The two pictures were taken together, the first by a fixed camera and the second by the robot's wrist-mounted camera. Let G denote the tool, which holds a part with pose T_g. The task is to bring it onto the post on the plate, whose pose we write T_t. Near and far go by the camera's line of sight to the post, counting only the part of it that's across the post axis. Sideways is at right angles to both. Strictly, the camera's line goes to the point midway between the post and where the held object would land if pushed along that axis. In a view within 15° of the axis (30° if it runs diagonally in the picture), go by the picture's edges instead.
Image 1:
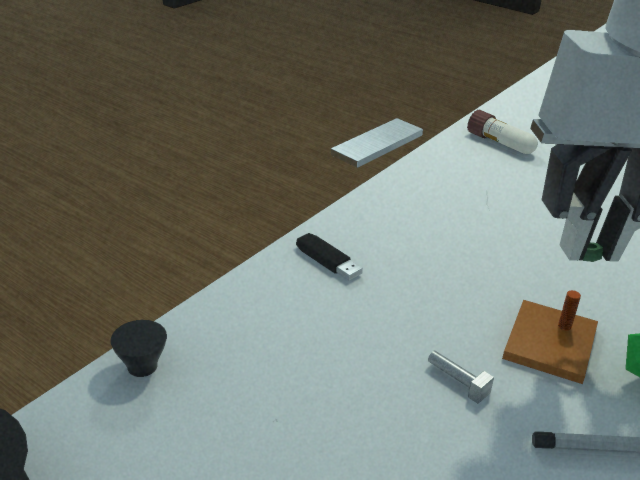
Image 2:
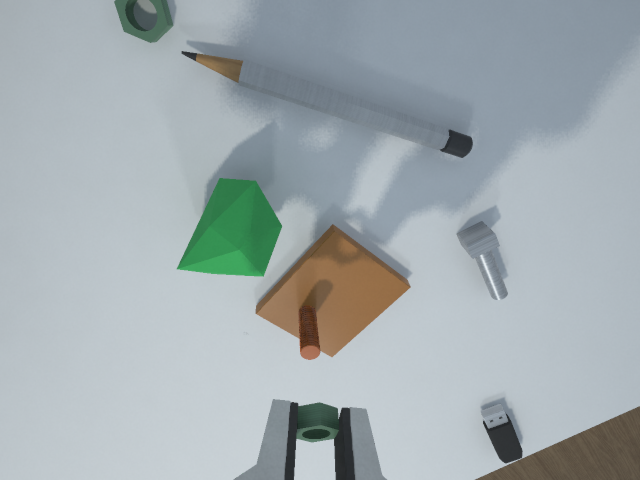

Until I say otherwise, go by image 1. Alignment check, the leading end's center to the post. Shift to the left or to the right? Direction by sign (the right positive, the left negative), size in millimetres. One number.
-1.4
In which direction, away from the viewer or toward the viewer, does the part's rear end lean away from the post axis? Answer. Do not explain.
Away
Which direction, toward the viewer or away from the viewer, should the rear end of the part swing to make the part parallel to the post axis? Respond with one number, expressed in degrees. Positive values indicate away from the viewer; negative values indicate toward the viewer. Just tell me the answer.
-13
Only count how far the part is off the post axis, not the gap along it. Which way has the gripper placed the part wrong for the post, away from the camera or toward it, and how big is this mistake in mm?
Toward the camera, 1.8 mm.
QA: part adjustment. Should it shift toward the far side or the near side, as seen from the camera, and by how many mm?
Far side, 1.8 mm
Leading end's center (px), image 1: (587, 257)
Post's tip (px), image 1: (574, 294)
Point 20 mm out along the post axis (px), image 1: (582, 265)
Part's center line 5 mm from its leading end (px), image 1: (588, 248)
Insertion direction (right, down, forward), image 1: [-0.04, 0.82, 0.56]
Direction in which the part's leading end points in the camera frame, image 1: [0.01, 0.95, 0.33]
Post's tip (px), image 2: (310, 353)
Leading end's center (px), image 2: (315, 411)
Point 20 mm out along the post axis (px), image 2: (313, 397)
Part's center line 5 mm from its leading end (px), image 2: (316, 428)
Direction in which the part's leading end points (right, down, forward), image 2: [-0.04, -0.70, 0.71]
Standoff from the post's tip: 27.2 mm
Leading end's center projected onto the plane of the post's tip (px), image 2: (310, 348)
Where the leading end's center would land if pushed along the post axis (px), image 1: (576, 296)
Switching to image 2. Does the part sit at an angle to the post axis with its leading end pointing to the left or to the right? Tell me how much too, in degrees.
2 degrees right
